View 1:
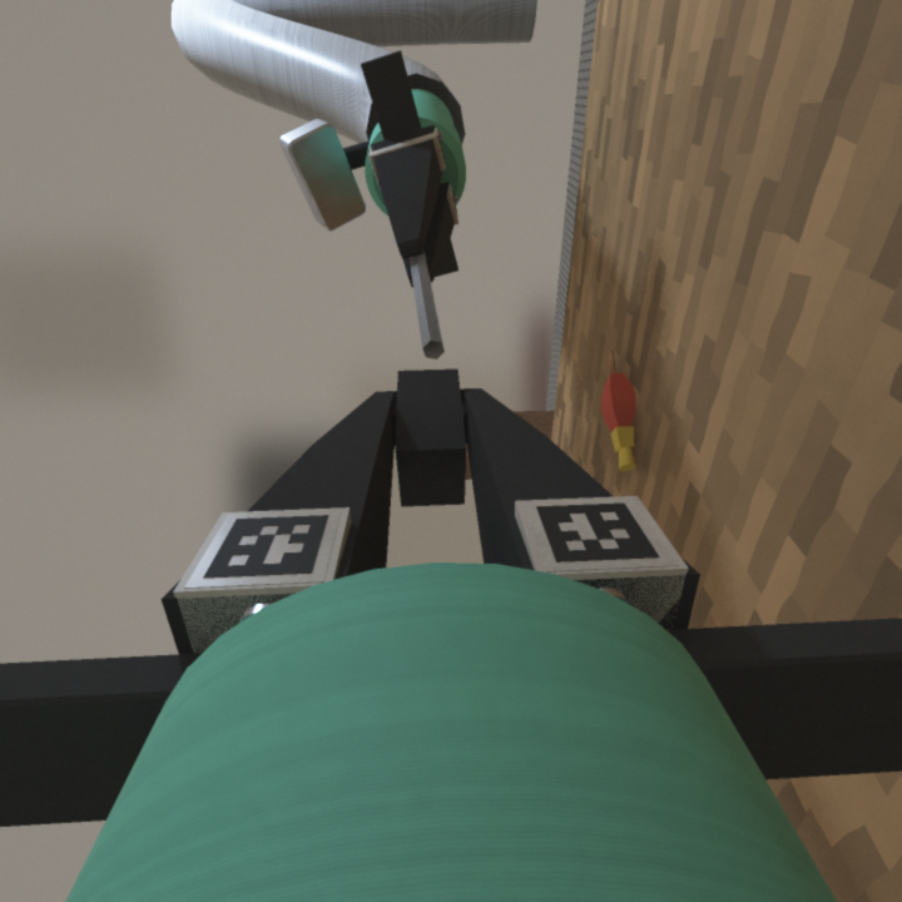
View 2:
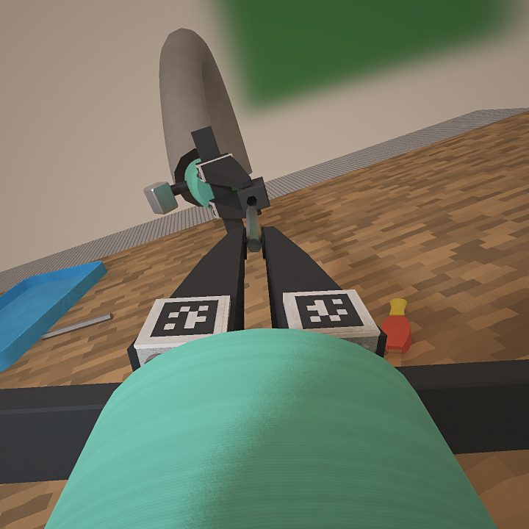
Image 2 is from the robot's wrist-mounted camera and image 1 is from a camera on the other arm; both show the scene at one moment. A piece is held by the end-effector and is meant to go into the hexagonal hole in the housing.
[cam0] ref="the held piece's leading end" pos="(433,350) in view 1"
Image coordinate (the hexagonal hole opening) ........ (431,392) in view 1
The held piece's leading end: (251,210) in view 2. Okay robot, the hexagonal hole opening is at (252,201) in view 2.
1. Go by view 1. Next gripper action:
Tilt the piece's rear end 3.7 deg right, pivoting on its tip. Turn it 14.6 deg counterclockwise, as seen from its rear end. Move the piece 1 mm left and 1 mm away from the camera. Then push it straight in.
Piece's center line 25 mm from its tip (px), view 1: (427,313)
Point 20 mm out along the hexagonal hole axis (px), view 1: (430,355)
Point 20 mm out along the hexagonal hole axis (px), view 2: (252,208)
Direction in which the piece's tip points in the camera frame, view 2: [-0.06, -0.37, 0.93]
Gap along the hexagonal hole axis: 21 mm
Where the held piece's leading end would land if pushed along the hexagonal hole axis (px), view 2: (251,203)
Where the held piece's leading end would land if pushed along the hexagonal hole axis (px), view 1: (435,389)
